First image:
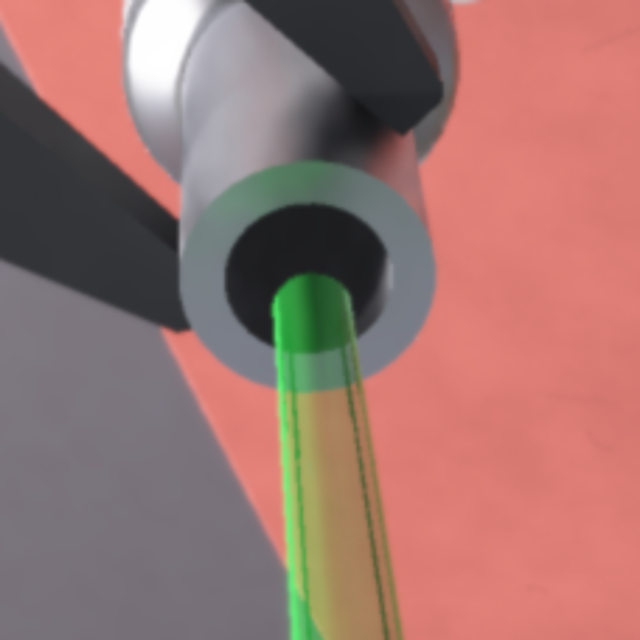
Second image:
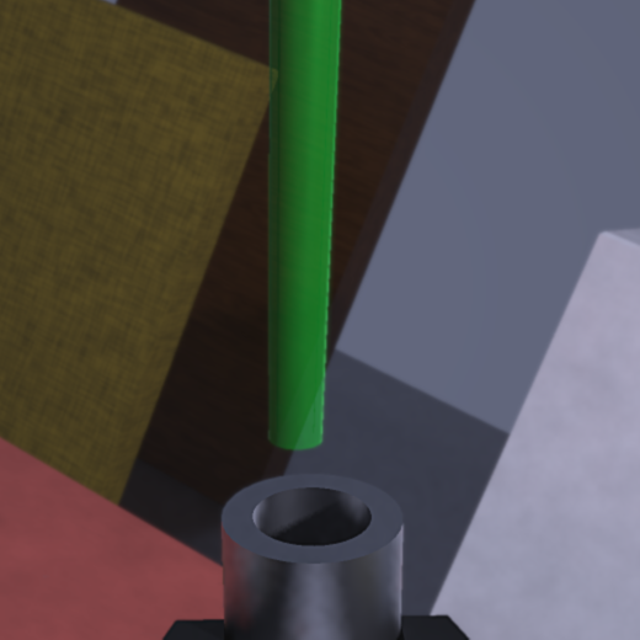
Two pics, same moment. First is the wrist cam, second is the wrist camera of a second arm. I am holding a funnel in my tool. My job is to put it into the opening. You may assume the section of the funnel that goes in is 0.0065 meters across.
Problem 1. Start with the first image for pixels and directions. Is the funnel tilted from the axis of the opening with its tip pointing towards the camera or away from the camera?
towards

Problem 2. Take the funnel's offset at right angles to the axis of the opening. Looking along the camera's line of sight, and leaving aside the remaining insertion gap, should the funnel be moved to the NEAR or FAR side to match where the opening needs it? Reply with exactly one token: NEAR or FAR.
FAR

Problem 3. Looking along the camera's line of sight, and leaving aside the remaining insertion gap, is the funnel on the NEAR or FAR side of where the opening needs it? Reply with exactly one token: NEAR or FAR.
NEAR

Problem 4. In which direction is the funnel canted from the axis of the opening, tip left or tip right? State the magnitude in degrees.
left, 1°

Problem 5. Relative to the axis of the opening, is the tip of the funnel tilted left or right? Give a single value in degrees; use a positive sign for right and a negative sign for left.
-1

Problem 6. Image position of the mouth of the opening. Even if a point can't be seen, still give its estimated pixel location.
(308, 279)

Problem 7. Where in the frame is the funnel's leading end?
(312, 307)

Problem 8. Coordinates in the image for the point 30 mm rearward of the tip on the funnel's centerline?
(339, 563)

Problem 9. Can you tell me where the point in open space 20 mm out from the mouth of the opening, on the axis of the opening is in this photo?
(318, 414)

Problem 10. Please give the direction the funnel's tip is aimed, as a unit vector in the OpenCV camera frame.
[-0.05, -0.48, 0.88]

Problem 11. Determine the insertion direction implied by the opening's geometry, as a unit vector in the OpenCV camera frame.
[-0.03, -0.43, 0.90]

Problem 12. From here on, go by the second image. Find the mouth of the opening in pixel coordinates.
(312, 515)

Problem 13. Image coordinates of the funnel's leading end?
(295, 439)

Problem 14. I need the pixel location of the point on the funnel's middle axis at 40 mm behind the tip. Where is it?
(304, 20)

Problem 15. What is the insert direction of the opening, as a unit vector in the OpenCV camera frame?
[0.01, 0.95, 0.31]

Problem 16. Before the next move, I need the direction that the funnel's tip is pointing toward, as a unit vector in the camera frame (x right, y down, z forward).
[-0.02, 0.97, 0.26]

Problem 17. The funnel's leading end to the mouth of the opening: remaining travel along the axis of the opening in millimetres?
9 mm

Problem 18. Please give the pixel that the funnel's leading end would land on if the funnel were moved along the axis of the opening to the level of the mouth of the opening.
(295, 524)

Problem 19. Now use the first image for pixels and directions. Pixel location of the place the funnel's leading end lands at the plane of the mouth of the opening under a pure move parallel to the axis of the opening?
(307, 248)

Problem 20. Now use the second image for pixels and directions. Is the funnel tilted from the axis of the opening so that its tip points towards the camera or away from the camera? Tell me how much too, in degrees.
towards, 3°

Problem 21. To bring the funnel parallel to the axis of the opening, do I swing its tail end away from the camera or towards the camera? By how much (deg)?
towards, 3°
